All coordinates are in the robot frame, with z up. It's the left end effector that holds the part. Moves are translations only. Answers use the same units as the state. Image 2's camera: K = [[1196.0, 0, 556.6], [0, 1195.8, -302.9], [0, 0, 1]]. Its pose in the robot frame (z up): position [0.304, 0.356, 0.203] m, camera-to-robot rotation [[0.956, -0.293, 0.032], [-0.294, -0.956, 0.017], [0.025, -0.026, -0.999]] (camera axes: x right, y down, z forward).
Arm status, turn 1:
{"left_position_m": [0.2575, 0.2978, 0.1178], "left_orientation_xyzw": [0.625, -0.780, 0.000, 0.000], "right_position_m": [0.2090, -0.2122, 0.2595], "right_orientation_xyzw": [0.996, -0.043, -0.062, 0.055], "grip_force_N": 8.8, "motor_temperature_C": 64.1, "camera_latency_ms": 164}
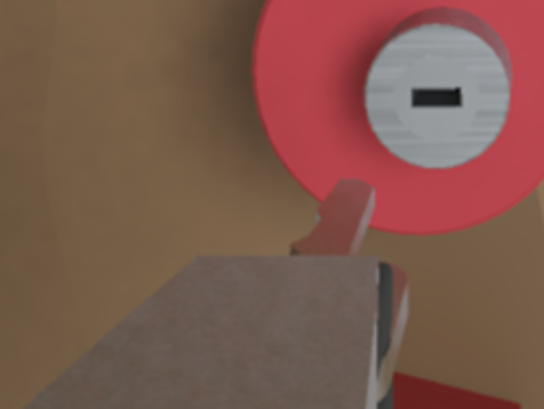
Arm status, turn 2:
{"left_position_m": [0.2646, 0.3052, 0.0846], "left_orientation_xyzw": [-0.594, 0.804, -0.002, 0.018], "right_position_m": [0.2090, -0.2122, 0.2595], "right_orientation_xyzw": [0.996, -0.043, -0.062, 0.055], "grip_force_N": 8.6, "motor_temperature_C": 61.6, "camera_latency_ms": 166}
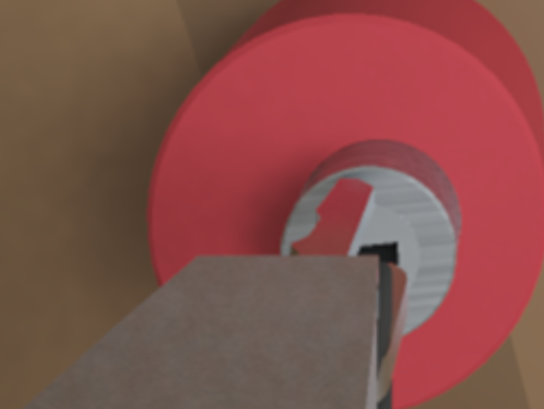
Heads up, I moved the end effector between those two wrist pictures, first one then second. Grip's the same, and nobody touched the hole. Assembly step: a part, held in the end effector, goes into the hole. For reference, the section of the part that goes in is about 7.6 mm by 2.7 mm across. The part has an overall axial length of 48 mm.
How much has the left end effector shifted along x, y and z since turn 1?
[0.0071, 0.0074, -0.0332]

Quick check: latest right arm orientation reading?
[0.996, -0.043, -0.062, 0.055]
